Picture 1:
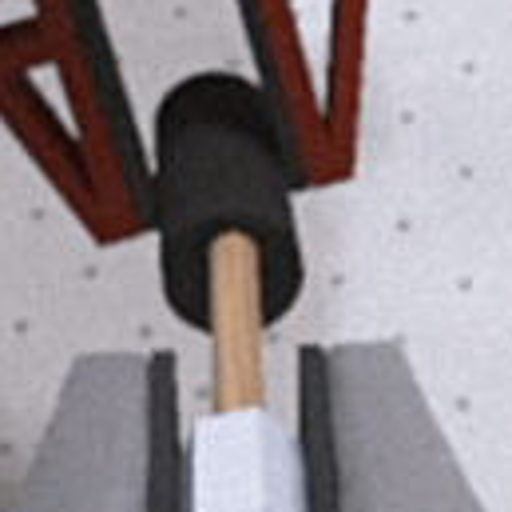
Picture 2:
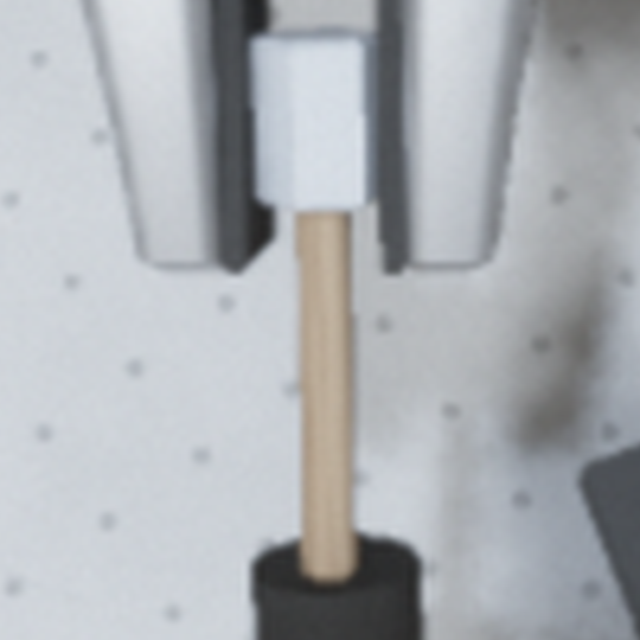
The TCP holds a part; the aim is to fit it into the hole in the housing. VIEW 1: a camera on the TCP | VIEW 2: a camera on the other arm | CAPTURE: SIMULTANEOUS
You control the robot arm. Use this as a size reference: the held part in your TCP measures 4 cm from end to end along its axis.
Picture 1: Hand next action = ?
Swing the part's back end 3 deg to the right, pivoting on its tip. Move the part 2.9 mm further from the camera. Then guide it straight in.
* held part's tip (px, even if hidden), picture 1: [232, 250]
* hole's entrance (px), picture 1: [232, 276]
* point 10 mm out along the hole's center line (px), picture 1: [240, 339]
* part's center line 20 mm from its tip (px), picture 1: [237, 386]
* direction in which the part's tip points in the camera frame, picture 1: [-0.03, -0.50, 0.86]
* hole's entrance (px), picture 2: [334, 562]
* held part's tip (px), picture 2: [329, 573]
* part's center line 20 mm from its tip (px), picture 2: [325, 313]
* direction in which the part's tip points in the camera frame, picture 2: [0.05, 0.99, 0.16]
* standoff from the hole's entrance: 0.2 mm
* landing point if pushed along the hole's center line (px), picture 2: [330, 576]
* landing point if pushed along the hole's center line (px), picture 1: [232, 249]
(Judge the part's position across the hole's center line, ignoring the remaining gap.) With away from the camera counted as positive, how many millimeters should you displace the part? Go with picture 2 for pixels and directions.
2.9 mm
